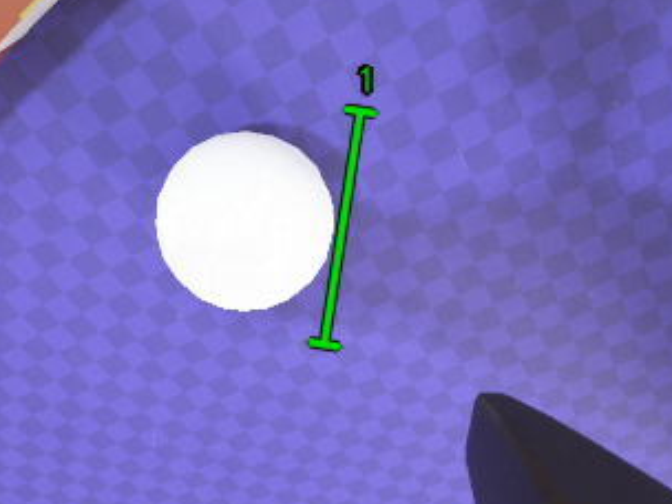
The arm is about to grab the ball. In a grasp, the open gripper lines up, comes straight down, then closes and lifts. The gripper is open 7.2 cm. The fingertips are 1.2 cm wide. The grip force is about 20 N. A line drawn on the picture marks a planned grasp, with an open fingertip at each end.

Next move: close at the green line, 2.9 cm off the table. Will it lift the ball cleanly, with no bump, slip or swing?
No
